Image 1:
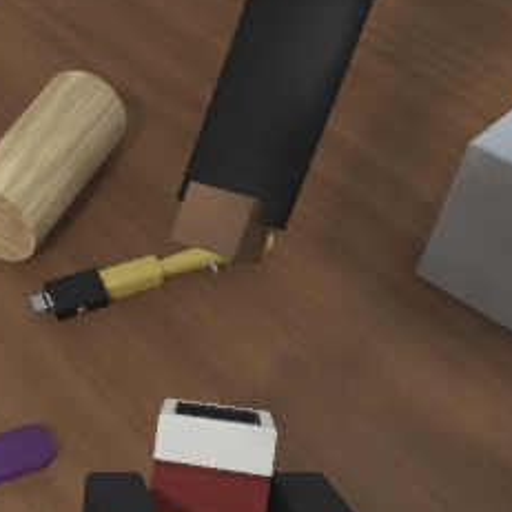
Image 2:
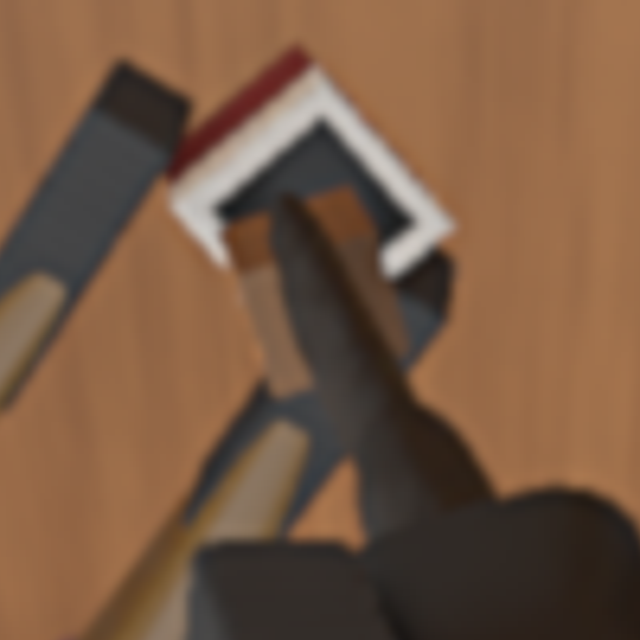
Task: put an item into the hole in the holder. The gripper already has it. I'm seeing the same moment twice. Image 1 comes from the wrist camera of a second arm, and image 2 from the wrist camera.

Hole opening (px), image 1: (217, 412)
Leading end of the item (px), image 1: (214, 252)
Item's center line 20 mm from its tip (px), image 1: (265, 114)
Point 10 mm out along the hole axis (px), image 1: (225, 346)
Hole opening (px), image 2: (313, 216)
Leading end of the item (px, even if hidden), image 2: (299, 264)
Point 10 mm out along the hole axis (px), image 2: (327, 242)
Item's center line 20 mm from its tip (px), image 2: (363, 390)
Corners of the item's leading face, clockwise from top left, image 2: (218, 229), (344, 187), (378, 299), (254, 340)
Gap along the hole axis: 23.4 mm
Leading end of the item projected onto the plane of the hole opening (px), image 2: (269, 200)
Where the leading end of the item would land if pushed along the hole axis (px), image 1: (194, 411)
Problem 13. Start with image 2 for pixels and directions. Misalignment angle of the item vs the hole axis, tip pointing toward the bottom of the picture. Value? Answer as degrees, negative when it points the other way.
-11
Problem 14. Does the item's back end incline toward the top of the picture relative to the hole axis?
No
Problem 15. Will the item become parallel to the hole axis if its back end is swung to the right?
No
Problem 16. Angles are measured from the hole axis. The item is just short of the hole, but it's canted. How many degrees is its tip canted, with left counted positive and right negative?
+7°
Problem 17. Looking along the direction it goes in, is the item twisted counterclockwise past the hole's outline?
No.
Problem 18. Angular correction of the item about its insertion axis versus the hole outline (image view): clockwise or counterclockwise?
counterclockwise
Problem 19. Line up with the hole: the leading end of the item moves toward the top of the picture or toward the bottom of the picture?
Down
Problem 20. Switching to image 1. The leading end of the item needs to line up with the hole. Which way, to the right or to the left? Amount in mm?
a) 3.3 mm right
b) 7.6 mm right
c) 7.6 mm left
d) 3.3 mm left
a
